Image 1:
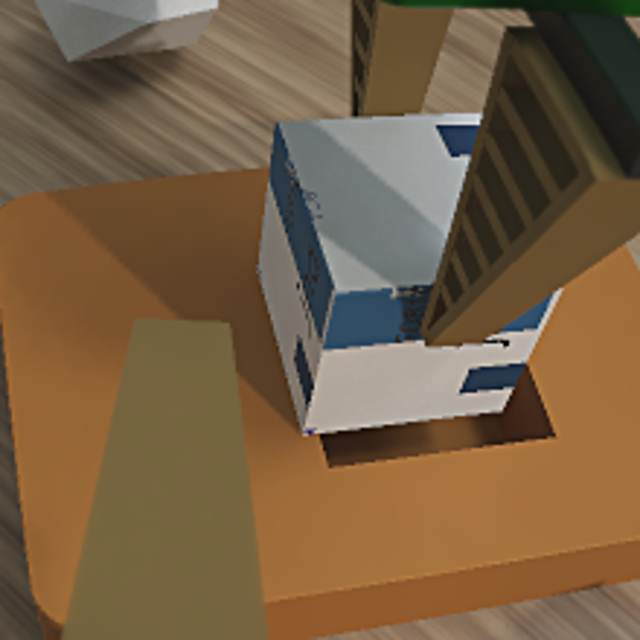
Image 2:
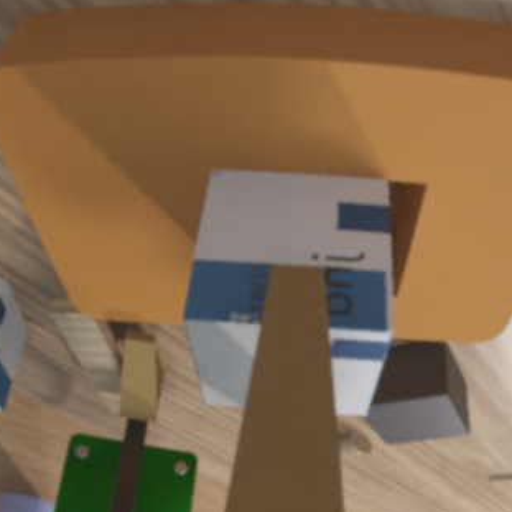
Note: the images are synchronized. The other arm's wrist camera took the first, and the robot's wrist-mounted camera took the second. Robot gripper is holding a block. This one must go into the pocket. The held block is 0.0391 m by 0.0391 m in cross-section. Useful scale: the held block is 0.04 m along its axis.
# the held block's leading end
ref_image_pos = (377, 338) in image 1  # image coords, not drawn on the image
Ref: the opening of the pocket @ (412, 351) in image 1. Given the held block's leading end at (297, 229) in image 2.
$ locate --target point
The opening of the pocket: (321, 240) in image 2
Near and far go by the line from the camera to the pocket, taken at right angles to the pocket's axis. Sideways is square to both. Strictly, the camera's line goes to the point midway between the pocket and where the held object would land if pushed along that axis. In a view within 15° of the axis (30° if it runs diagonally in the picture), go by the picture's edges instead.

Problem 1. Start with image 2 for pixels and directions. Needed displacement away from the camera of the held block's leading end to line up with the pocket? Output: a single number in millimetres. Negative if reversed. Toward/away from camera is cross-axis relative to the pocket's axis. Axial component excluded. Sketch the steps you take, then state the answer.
Image 2: leading end at (297, 229), pocket at (321, 240)
Image 1: leading end at (377, 338), pocket at (412, 351)
Let g be the gap along the axis, d the offset away from image 2's camera, and s the offset to the right in image 2
s ≈ -6.2 mm
In image 2 it looks -2.4 mm out along the axis: 0.77 g + 0.64 d + 0.02 s = -2.4
In image 1 it looks 0.0 mm out along the axis: 0.63 g - 0.66 d + 0.41 s = 0.0
Solving: g = 0.1 mm, d = -3.7 mm
So: +3.7
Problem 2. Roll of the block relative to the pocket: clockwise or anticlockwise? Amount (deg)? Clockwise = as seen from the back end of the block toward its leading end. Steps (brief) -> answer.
Across its leading end, its midline runs from (220, 225) to (375, 235)
Matched to the pocket, that would run from (220, 225) to (375, 234)
So it's rolled about 0°
So: 0°
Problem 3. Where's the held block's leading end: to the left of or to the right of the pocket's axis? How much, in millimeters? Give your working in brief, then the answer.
Leading end at (297, 229), pocket at (321, 240)
Gap along the axis ≈ 0.1 mm
Pushed straight in, it lands at (297, 229)
Its miss has a component of 24.9 px to the left
Scale that way ≈ 4.02 px/mm
Offset = 24.9 / 4.02 = 6.2 mm
So: 6.2 mm left
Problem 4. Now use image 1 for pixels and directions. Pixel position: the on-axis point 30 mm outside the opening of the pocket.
(447, 247)
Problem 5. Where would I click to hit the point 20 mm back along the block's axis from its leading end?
(396, 271)
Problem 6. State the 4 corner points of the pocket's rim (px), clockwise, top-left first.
(272, 273), (480, 254), (556, 437), (328, 468)
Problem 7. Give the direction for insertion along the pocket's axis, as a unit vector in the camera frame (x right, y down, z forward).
[0.01, 0.45, 0.89]
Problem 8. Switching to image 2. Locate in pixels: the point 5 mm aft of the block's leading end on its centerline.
(296, 245)
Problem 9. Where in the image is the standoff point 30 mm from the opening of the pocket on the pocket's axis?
(316, 343)
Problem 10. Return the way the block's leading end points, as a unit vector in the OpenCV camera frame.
[0.08, -0.86, 0.50]
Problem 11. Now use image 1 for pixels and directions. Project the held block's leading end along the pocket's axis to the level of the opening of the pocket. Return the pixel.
(377, 339)
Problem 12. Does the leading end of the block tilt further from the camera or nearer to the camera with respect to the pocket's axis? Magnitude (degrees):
0°
